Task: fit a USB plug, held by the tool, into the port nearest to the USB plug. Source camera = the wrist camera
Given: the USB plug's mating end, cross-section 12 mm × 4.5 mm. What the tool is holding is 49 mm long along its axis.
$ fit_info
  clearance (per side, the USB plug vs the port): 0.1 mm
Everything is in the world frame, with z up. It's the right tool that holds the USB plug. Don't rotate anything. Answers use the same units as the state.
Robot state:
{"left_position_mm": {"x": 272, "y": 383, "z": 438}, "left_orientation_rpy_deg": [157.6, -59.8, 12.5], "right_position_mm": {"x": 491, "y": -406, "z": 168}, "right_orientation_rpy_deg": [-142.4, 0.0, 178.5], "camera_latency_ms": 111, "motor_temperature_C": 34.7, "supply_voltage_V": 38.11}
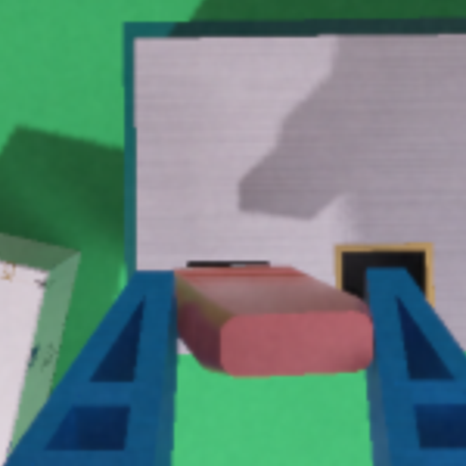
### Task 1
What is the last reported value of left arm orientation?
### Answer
[157.6, -59.8, 12.5]
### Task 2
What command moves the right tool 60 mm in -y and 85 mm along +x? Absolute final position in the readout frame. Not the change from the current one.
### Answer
{"x": 576, "y": -466, "z": 168}
